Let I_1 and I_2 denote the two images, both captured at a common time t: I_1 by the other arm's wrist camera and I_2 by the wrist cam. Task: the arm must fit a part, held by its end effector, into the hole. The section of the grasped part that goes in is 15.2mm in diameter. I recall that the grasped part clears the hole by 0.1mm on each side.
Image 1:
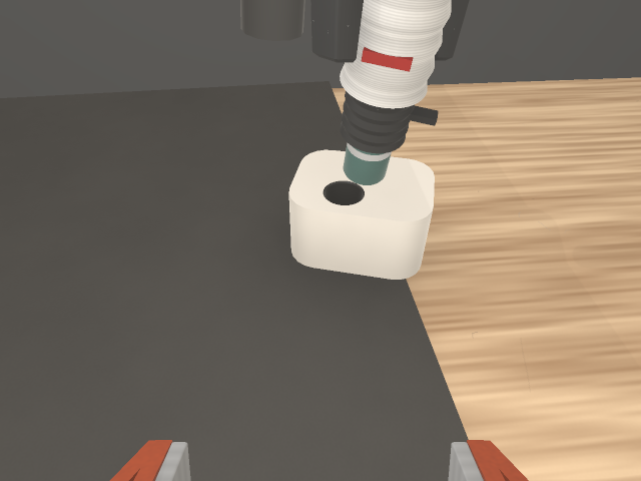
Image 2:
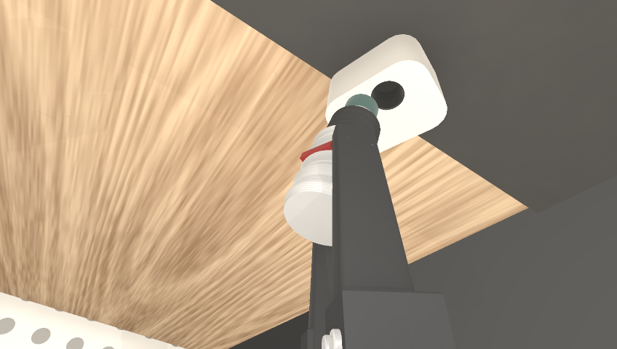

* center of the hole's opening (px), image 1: [343, 192]
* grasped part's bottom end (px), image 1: [364, 170]
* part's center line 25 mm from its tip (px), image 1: [376, 112]
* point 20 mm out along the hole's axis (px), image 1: [346, 149]
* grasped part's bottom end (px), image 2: [361, 108]
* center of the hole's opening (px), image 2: [387, 95]
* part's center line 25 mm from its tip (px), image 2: [350, 138]
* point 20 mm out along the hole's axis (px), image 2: [389, 118]
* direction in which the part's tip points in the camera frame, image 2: [0.30, -0.64, 0.71]
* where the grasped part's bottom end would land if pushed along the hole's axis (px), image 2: [361, 88]
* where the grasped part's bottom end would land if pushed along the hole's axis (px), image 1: [360, 212]
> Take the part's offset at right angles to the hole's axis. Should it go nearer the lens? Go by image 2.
No
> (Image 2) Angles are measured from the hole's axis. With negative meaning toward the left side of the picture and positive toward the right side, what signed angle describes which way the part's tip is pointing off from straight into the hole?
+10°
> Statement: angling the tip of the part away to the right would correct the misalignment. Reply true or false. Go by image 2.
false
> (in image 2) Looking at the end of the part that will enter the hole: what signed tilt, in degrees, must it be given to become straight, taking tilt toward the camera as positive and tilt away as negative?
5°
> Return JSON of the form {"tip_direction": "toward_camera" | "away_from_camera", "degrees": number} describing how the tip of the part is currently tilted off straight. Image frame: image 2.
{"tip_direction": "away_from_camera", "degrees": 5}
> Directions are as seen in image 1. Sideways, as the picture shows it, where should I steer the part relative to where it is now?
Further left
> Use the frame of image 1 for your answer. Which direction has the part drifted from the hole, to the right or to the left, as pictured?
It has drifted to the right.
